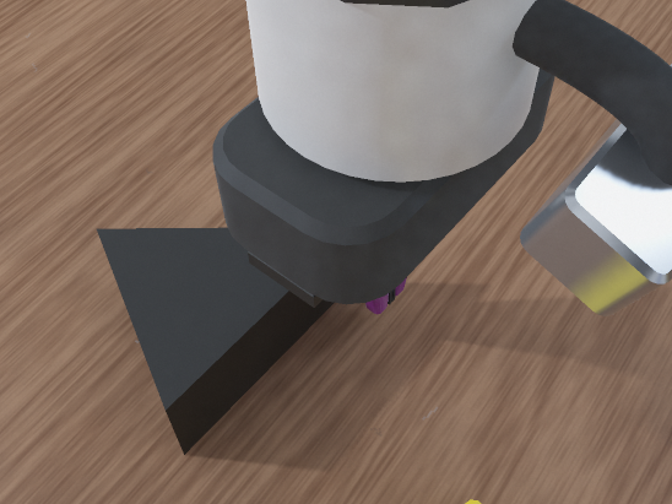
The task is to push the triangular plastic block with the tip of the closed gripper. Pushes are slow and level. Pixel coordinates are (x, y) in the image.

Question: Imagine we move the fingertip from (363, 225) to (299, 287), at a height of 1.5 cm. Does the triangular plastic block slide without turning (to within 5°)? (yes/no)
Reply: no
